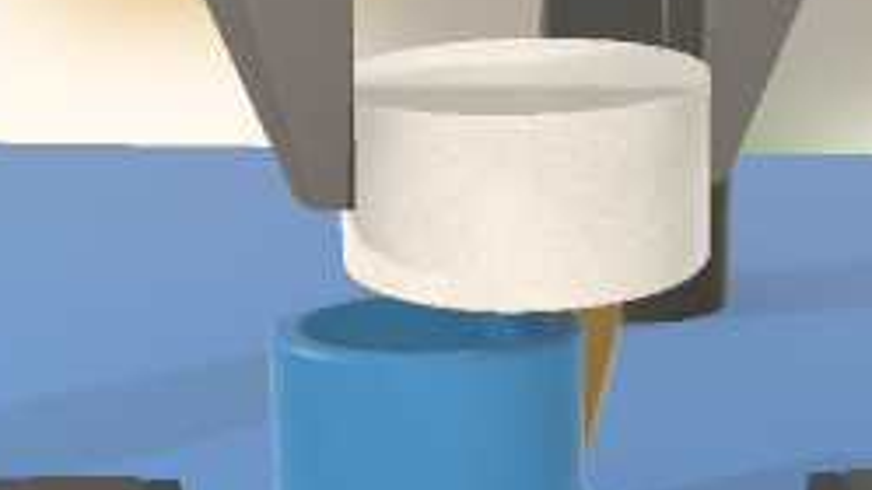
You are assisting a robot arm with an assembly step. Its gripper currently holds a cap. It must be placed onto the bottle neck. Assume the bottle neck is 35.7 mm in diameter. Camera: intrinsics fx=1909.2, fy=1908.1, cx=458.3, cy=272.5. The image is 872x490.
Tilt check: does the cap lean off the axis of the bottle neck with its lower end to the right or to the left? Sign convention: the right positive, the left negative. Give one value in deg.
0

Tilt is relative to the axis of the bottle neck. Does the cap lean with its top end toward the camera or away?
toward

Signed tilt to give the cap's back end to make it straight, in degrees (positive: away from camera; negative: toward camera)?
+6°

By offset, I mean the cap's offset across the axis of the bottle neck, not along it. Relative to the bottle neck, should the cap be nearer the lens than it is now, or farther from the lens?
Nearer

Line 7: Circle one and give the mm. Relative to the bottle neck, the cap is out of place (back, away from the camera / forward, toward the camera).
Back, away from the camera, 3.8 mm

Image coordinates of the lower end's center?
(525, 254)

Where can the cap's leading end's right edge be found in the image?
(707, 249)

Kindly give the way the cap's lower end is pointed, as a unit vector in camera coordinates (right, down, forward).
[0.03, 0.95, 0.30]

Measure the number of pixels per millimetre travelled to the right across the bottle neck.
8.8

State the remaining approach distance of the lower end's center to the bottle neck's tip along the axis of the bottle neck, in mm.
6.7 mm

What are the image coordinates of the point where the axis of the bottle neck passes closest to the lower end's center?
(423, 263)

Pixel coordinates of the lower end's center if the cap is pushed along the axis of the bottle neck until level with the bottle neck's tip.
(526, 311)
